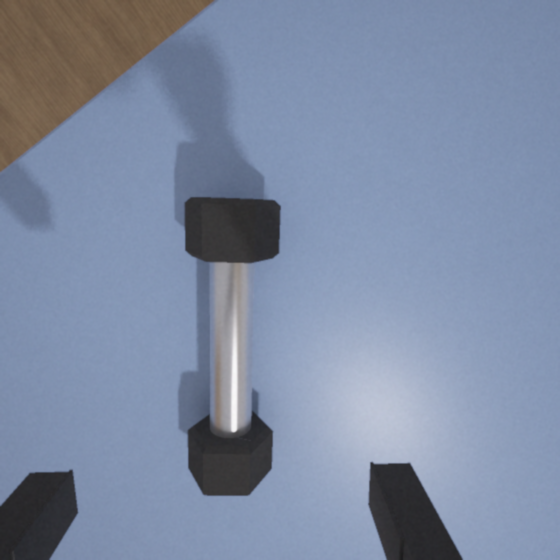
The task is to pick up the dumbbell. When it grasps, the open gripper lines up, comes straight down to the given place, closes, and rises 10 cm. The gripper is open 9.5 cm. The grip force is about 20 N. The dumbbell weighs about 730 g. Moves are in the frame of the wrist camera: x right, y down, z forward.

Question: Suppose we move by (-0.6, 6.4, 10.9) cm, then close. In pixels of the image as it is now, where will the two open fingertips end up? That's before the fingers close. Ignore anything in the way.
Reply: (161, 498) and (318, 494)

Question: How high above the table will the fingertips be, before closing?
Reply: 2.4 cm

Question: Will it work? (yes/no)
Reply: no

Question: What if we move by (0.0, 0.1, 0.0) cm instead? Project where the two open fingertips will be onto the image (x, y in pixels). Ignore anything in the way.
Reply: (76, 495) and (368, 487)

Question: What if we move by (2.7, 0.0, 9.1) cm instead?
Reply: (211, 402) and (380, 398)
